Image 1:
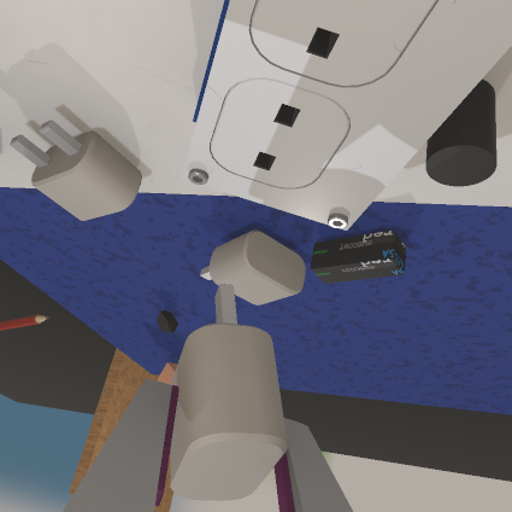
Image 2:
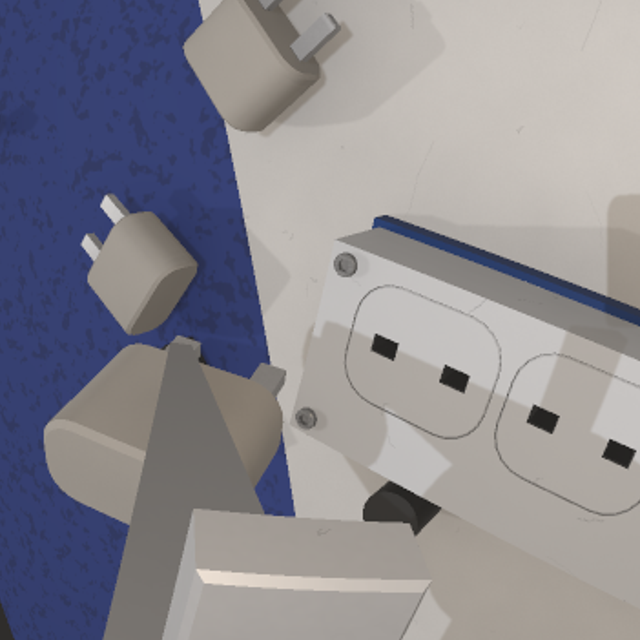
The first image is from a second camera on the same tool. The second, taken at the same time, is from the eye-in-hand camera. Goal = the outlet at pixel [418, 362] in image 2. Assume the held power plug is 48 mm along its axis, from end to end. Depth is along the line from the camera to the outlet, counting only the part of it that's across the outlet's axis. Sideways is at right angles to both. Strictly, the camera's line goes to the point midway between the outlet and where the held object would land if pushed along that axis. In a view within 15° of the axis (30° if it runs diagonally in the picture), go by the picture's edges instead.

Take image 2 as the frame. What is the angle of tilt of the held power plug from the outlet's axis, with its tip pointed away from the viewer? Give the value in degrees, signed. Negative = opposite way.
2
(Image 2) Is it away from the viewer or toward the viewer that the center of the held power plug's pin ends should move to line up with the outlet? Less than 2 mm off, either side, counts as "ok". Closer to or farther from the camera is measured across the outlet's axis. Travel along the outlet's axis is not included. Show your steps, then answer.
Image 2: tip at [231, 357], outlet at [418, 362]
Image 1: tip at [215, 312], outlet at [275, 139]
Let g be the gap along the axis, d the offset away from image 2's camera, and s the offset downward in image 2
s ≈ -23.0 mm
In image 2 it looks 36.4 mm out along the axis: 0.49 g + 0.86 d + 0.1 s = 36.4
In image 1 it looks 53.3 mm out along the axis: 0.76 g + 0.51 d - 0.4 s = 53.3
Solving: g = 45.1 mm, d = 19.3 mm
Answer: Toward
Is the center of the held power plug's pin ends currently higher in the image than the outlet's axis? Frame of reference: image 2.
Yes
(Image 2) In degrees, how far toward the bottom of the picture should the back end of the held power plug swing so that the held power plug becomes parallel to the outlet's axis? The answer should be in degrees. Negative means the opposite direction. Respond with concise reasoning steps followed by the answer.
Tip at [231, 357]
30 mm back along its center line: [171, 435]
If it were straight, that would be at [141, 393]
The difference has a component of 50.2 px toward the bottom of the picture
At about 4.75 px/mm, that's 50.2 / 4.75 = 10.6 mm
Its back end leans asin(10.6 / 30) = 21° that way, so its tip points toward the top of the picture
Answer: -21
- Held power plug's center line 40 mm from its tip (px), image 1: [223, 441]
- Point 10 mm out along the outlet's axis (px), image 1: [268, 166]
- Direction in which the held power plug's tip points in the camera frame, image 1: [-0.04, -0.74, 0.68]
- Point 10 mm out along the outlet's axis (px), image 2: [403, 373]
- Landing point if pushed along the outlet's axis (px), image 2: [329, 317]
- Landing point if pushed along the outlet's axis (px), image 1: [244, 191]
